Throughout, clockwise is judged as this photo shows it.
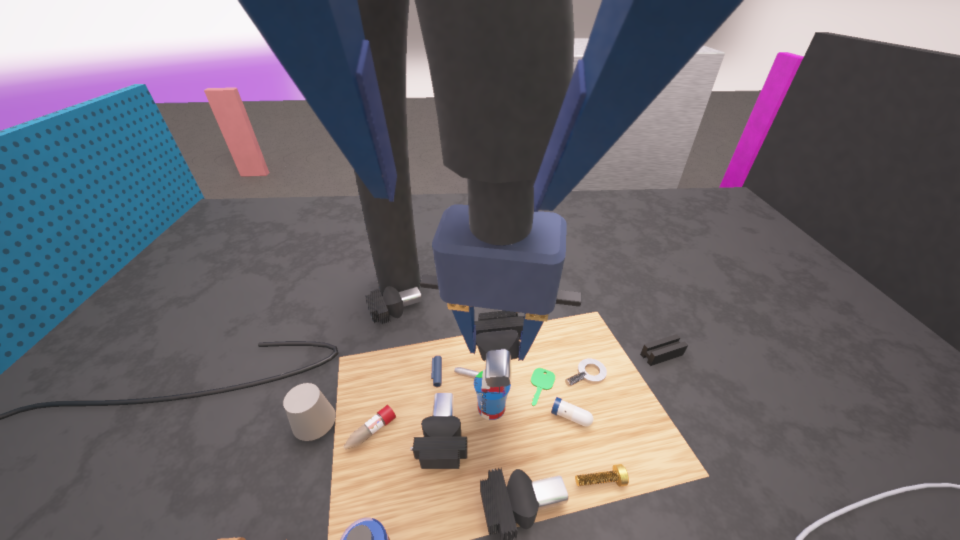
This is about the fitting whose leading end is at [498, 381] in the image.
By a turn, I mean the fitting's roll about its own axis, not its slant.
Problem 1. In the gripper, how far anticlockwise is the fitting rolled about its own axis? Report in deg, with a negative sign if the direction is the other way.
12.9

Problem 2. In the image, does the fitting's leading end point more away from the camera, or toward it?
toward
